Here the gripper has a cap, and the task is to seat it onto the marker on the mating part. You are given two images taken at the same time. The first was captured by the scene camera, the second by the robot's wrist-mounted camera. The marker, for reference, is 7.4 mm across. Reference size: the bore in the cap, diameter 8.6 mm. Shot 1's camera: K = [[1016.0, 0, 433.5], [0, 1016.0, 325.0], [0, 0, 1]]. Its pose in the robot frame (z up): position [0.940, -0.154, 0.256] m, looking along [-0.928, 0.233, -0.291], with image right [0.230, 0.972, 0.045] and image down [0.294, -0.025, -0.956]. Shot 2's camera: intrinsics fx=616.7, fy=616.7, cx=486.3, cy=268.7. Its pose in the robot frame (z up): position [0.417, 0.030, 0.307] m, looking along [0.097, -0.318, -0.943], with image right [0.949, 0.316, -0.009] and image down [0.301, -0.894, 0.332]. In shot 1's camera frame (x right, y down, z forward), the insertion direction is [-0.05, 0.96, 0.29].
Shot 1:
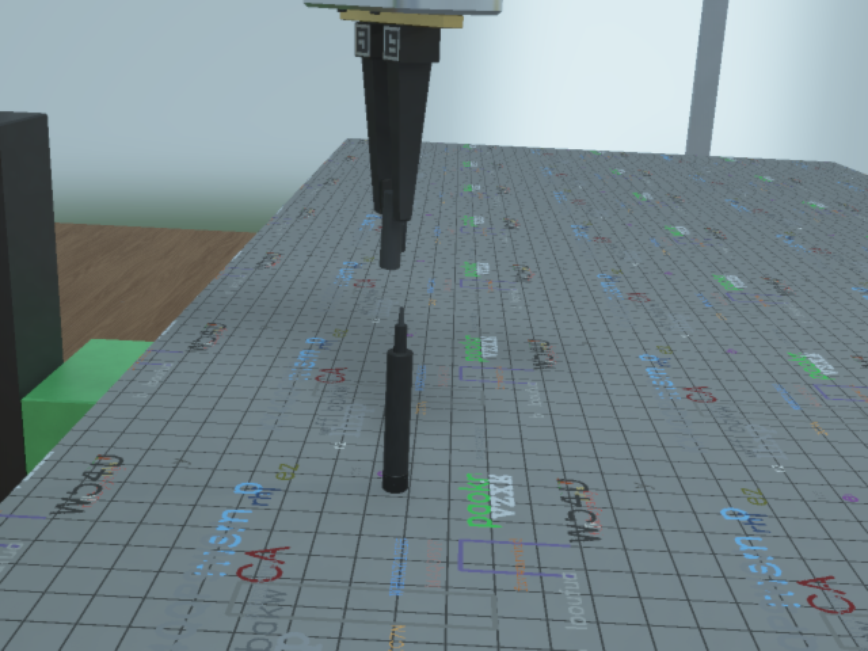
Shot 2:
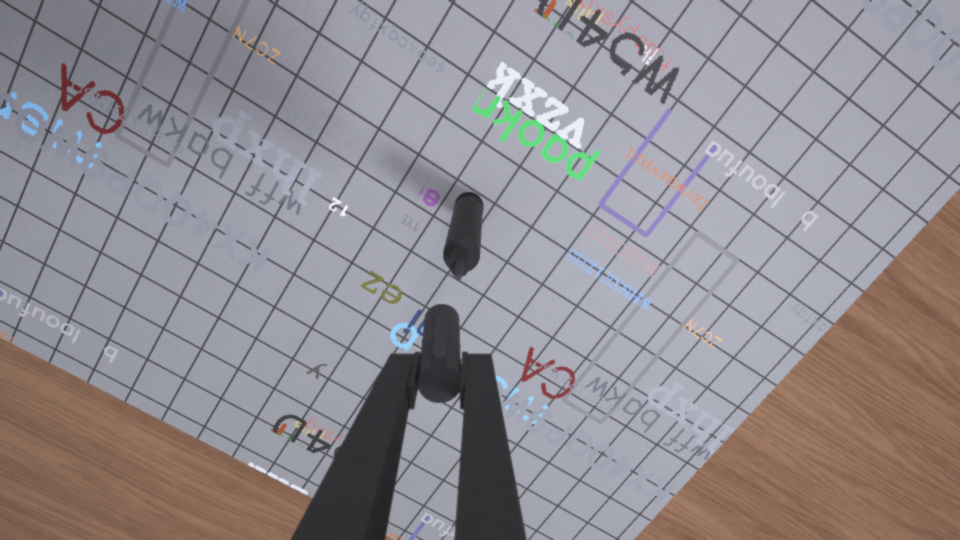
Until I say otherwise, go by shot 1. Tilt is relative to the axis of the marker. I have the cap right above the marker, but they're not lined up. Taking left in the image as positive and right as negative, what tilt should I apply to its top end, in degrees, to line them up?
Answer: 2°
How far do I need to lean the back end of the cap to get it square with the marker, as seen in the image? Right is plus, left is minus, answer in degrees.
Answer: -2°
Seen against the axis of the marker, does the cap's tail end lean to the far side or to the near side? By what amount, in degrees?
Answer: near side, 3°
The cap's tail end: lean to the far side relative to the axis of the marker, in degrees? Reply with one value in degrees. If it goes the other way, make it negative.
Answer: -3
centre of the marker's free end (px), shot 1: (401, 307)
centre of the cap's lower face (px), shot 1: (389, 267)
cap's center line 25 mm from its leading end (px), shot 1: (392, 221)
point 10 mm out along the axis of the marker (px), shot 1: (402, 289)
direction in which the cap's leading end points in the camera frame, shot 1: [-0.08, 0.94, 0.34]
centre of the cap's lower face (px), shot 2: (441, 319)
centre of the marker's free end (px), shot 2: (457, 278)
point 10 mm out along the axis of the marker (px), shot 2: (456, 288)
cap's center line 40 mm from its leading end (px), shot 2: (439, 383)
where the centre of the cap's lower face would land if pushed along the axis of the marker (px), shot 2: (446, 294)
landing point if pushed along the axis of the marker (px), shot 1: (388, 306)
